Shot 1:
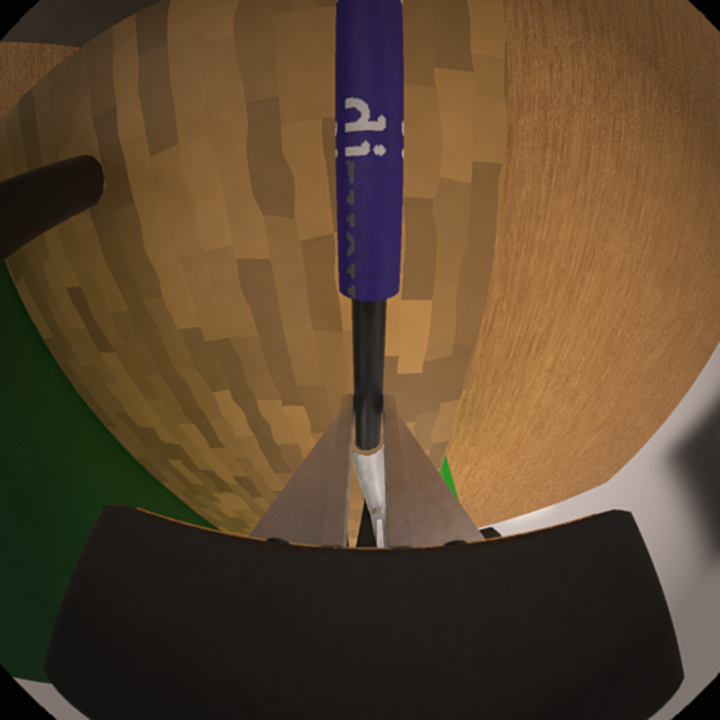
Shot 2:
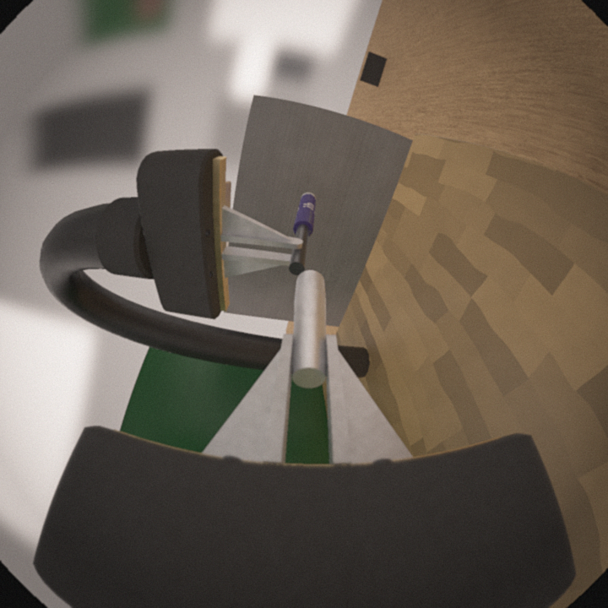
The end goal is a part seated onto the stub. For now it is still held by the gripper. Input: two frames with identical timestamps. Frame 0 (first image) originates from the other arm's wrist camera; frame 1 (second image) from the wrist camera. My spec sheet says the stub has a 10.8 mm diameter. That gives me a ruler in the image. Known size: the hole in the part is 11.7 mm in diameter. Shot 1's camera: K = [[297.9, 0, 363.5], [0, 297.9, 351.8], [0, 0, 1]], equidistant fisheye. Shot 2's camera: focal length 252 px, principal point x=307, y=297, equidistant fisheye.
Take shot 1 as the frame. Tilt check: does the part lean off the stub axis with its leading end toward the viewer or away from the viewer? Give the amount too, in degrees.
1° toward
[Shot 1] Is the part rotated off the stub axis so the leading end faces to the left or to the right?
left
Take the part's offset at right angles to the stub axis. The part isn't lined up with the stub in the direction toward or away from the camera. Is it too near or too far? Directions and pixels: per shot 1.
Too far
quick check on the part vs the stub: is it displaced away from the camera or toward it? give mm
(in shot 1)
away from the camera, 10.0 mm
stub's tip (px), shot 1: x=367, y=439
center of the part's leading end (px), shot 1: x=366, y=441
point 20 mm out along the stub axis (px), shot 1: x=367, y=467
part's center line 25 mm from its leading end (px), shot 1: x=372, y=470
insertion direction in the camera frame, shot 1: [0.00, -0.85, -0.53]
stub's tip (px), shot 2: x=296, y=268
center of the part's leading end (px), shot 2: x=310, y=282
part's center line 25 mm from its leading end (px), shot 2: x=310, y=304
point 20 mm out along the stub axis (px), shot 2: x=293, y=286
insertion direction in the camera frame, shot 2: [0.05, -0.63, 0.77]
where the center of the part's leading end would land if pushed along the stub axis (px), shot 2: x=311, y=271
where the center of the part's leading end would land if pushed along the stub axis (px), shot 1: x=366, y=422
